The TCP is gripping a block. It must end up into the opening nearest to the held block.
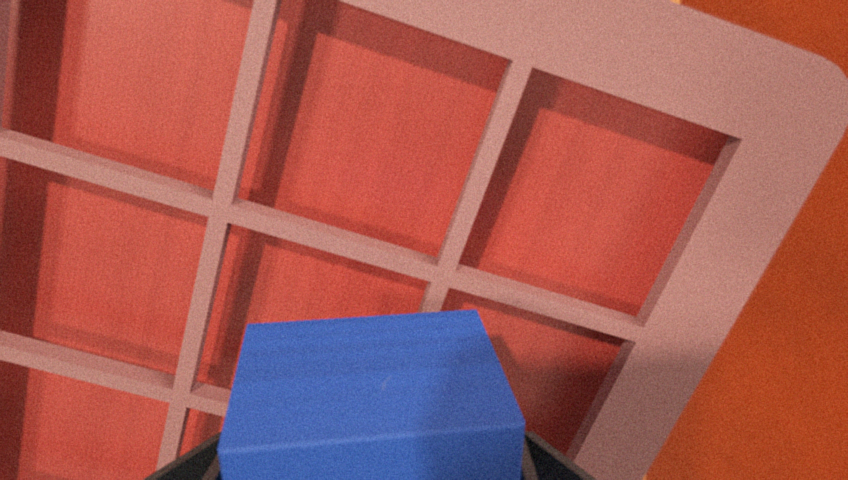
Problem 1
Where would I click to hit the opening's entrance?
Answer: (306, 340)
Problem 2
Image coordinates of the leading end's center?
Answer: (367, 407)
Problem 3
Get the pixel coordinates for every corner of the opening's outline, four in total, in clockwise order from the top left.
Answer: (227, 222), (431, 282), (373, 441), (189, 393)
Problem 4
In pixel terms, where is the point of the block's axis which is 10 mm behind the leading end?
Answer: (371, 447)
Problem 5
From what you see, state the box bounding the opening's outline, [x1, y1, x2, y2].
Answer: [189, 222, 431, 441]
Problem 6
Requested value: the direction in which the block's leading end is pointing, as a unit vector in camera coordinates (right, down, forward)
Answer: [-0.14, -0.40, 0.91]
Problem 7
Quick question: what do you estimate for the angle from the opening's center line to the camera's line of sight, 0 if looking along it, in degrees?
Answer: 32.5
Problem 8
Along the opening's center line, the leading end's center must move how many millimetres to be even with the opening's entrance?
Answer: 12.7 mm
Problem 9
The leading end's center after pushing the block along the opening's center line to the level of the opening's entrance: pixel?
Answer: (372, 366)
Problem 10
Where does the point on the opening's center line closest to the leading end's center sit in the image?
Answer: (293, 378)
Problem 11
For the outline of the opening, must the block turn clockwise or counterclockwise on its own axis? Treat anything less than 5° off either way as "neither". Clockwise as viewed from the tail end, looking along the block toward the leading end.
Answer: clockwise
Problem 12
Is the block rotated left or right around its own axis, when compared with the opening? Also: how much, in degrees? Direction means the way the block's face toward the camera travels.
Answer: 17.7° left
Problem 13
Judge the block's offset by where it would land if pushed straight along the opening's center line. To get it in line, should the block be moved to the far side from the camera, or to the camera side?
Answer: To the camera side, 2.8 mm.
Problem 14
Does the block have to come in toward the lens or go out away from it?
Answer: in
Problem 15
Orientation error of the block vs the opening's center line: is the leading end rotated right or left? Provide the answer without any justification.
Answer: left
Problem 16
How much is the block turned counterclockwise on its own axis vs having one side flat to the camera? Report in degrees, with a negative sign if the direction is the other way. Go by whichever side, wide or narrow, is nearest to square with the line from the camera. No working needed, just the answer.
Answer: -2.4
